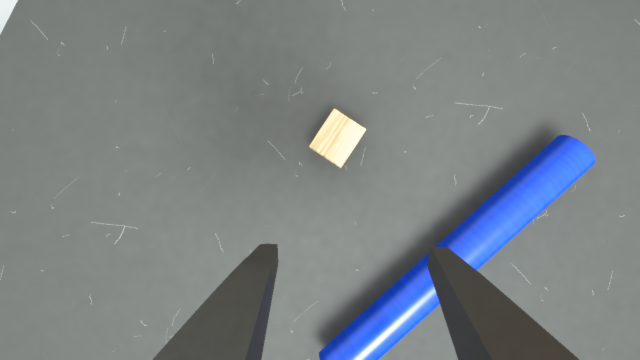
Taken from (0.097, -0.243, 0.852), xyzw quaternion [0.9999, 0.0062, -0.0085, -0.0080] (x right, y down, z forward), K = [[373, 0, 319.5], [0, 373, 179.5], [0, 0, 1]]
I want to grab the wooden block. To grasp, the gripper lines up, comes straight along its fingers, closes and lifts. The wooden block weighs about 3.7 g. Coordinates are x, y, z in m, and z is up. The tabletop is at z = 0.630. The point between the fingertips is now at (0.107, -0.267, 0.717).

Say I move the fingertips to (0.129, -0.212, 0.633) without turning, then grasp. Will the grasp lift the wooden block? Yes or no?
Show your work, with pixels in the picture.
Open fingertips: (335, 133) and (428, 134)
Their height above the table: 0.003 m
Way in: a finger hits the wooden block at (329, 144).
Answer: No

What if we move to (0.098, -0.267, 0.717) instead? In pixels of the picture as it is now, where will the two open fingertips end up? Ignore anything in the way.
(253, 252) and (403, 255)

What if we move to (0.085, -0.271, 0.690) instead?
(235, 249) and (360, 252)

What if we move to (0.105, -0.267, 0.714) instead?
(273, 251) and (420, 254)

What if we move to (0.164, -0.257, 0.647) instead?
(399, 213) and (498, 215)

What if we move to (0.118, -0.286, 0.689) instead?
(311, 286) and (436, 288)

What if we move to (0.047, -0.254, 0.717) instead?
(115, 213) and (263, 216)

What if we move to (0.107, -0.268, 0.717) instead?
(277, 256) and (428, 259)

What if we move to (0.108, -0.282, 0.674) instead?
(290, 268) and (405, 271)
